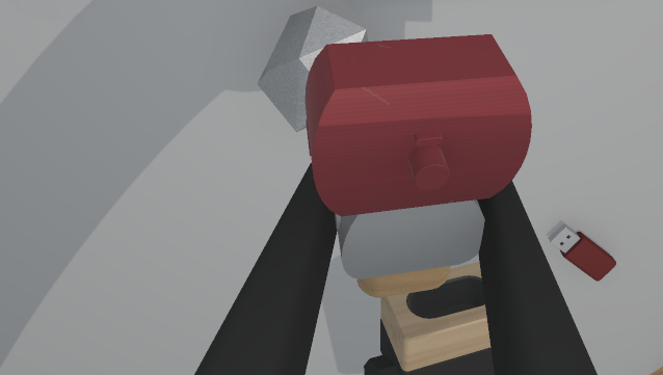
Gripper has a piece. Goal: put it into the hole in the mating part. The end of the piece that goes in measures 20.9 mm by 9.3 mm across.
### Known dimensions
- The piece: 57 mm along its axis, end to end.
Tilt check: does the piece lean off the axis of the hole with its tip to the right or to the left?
left

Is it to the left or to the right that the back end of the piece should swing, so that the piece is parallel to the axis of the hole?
left

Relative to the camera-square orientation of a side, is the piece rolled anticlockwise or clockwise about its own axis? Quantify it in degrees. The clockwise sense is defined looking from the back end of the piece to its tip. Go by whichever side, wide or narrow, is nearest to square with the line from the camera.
15.1 degrees anticlockwise

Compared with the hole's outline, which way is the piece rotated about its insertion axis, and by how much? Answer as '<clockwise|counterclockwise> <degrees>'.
clockwise 7.6

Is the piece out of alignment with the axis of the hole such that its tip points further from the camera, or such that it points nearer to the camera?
further

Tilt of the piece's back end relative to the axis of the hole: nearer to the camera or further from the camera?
nearer

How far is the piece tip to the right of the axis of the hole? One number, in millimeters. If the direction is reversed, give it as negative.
-11.4

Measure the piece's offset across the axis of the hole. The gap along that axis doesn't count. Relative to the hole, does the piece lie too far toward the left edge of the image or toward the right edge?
It lies too far toward the left edge.

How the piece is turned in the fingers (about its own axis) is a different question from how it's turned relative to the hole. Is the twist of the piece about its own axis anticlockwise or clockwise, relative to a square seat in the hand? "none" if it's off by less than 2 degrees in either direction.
anticlockwise

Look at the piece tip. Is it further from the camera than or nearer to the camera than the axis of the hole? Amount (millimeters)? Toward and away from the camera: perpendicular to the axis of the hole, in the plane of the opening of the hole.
7.0 mm nearer
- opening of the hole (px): x=450, y=296
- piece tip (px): x=403, y=276
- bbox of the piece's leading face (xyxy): [359, 257, 446, 297]
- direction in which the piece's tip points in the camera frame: [-0.06, 0.73, 0.68]
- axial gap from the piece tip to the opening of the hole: 11.7 mm
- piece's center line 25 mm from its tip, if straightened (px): x=406, y=183
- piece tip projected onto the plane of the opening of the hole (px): x=401, y=313
